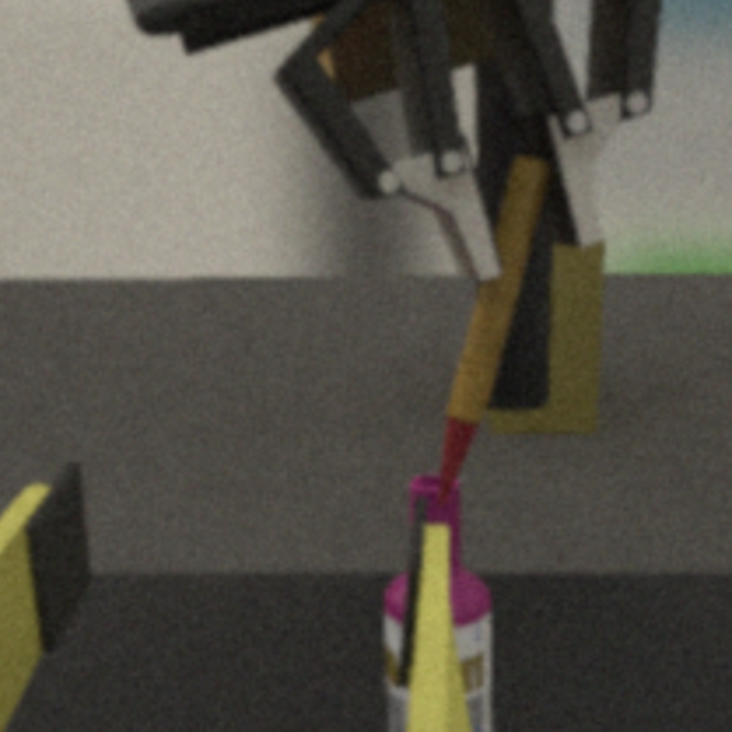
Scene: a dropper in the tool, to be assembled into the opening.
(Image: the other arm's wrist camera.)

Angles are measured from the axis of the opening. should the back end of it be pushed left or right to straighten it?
left
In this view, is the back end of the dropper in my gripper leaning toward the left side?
No
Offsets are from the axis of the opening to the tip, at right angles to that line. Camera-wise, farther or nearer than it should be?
Nearer
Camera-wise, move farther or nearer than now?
Farther
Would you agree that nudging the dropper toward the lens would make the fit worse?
Yes
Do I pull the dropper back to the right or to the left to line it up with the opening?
left
